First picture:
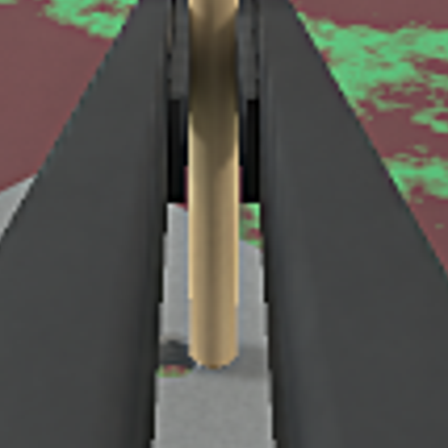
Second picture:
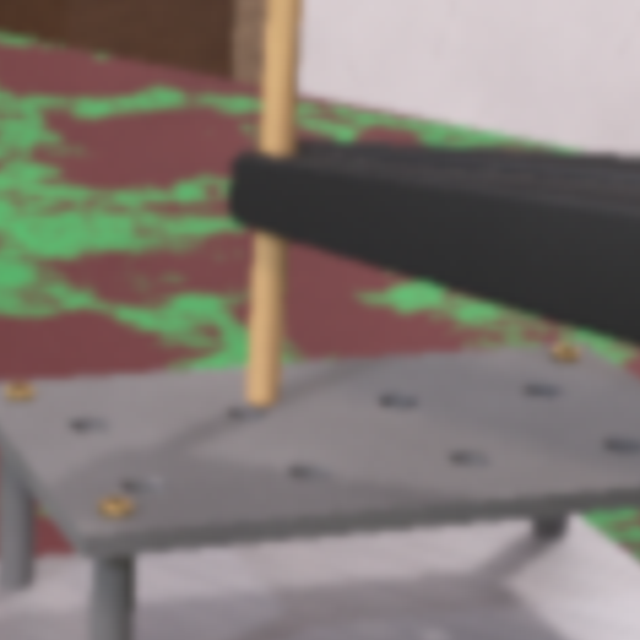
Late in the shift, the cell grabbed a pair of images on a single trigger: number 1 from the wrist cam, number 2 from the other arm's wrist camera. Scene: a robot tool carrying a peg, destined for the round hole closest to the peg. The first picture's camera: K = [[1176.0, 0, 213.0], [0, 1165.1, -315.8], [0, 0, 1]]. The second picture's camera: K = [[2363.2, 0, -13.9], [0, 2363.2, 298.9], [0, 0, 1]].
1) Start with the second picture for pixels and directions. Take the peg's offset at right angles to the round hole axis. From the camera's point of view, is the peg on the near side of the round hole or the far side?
The far side.
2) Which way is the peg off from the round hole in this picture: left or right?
right
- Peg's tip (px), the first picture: [213, 356]
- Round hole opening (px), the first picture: [171, 355]
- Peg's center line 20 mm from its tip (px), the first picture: [213, 146]
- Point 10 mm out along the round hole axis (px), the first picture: [171, 251]
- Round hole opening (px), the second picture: [246, 412]
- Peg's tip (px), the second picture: [262, 403]
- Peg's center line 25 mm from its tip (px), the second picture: [273, 213]
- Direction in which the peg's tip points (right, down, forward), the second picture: [-0.02, 0.96, 0.30]
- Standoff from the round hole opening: 0.2 mm
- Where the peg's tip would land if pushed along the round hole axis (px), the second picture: [262, 405]
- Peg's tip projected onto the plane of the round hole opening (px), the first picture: [213, 358]
